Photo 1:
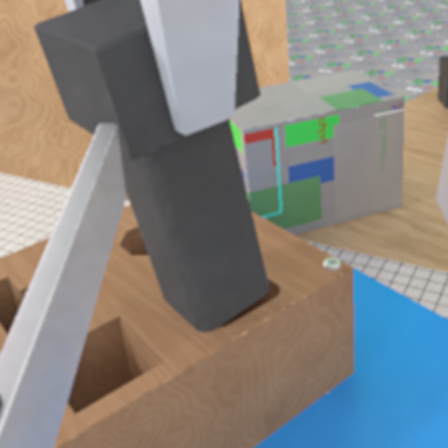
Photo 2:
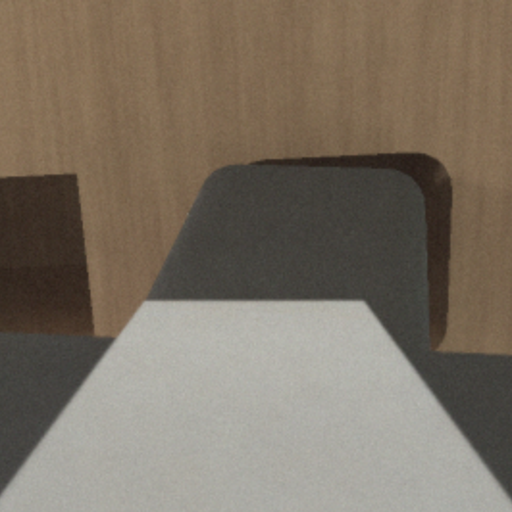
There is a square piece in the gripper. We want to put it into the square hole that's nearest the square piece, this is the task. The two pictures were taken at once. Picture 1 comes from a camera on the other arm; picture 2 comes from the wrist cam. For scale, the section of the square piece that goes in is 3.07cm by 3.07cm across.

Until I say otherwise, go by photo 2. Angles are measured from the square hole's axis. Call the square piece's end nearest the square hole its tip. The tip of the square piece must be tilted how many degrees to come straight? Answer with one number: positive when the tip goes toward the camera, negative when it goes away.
+2°
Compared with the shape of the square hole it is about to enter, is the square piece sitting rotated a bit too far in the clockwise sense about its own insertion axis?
Yes
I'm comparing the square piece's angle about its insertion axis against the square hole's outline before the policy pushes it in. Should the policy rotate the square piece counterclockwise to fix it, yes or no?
Yes.
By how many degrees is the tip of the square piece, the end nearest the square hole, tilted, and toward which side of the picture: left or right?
8° to the right
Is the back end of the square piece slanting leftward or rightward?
It slants leftward.
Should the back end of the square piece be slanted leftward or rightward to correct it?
It should be slanted rightward.
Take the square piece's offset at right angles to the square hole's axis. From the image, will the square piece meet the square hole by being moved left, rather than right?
No
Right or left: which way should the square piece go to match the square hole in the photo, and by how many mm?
Right, 4.3 mm
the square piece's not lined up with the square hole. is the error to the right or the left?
to the left
